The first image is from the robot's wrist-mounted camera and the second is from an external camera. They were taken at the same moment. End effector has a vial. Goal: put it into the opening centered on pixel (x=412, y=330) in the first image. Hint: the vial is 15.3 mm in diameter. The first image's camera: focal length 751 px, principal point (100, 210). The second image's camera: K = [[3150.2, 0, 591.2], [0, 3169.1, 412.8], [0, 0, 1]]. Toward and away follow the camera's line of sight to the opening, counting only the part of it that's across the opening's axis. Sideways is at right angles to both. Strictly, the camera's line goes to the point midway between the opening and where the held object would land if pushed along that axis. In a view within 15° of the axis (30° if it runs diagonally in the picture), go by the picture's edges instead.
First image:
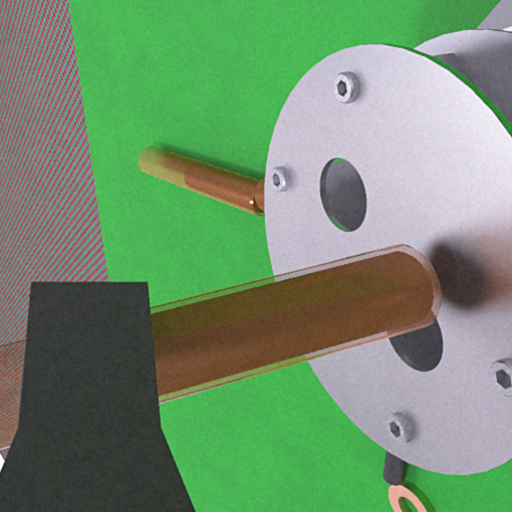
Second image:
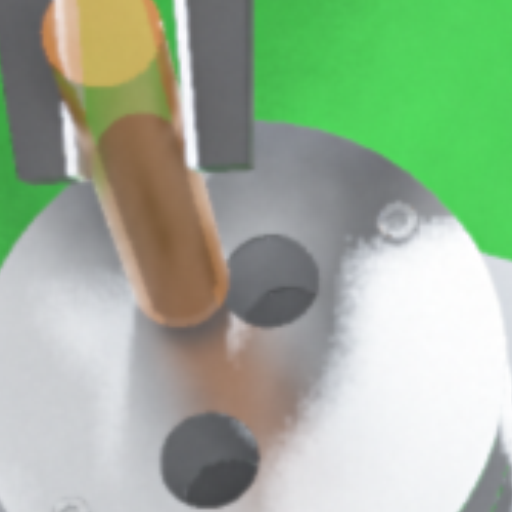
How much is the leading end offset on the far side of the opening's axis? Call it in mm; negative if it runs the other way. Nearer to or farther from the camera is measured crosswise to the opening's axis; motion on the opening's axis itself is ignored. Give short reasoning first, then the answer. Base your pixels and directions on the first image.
The first image: leading end at (414, 284), opening at (412, 330)
The second image: leading end at (181, 282), opening at (270, 281)
Let g be the gap along the axis, d the offset away from the first image's camera, and s the offset downward in the first image
s ≈ -8.0 mm
In the first image it looks -3.1 mm out along the axis: 0.8 g + 0.6 d + 0.02 s = -3.1
In the second image it looks 4.4 mm out along the axis: 0.37 g - 0.7 d + 0.61 s = 4.4
Solving: g = 4.5 mm, d = -10.9 mm
So: -10.9

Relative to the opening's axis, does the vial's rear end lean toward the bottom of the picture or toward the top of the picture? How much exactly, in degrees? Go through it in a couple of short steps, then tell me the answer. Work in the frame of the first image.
Leading end at (414, 284)
50 mm back along its center line: (153, 354)
If it were straight, that would be at (158, 351)
The difference has a component of 2.0 px toward the bottom of the picture
At about 6.35 px/mm, that's 2.0 / 6.35 = 0.3 mm
Its rear end leans asin(0.3 / 50) = 0° that way
So: 0°

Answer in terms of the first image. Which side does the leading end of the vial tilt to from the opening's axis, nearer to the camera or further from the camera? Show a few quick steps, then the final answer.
If it were straight, the vial would be seen about 52° from end-on
It's seen about 55° from end-on
Its rear end leans 55 - 52 = 3° further from the camera, so its leading end points nearer to the camera
So: Nearer
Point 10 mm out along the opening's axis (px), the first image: (368, 343)
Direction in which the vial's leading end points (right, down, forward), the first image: [0.95, -0.20, 0.25]
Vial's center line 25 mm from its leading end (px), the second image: (163, 228)
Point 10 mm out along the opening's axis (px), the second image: (262, 258)
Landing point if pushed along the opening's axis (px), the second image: (185, 292)
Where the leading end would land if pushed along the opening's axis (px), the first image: (434, 279)

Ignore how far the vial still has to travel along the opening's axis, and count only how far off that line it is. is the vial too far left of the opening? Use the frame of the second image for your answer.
yes
